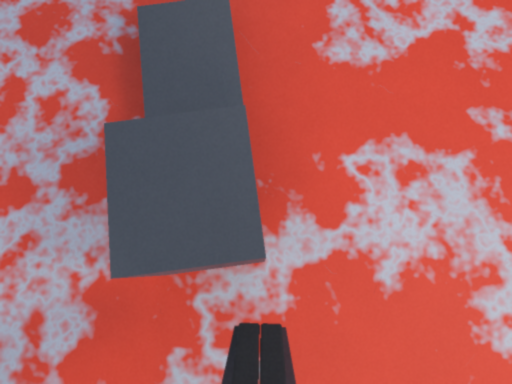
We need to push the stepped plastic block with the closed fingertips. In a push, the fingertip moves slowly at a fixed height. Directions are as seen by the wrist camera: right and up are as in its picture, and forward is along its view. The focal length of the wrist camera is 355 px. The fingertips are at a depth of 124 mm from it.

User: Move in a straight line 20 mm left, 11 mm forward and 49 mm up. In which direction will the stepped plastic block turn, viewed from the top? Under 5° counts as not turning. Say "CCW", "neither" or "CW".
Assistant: neither

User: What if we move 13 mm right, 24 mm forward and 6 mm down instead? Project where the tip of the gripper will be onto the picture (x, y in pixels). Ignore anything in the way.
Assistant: [289, 332]

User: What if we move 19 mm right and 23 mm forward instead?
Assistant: [306, 319]
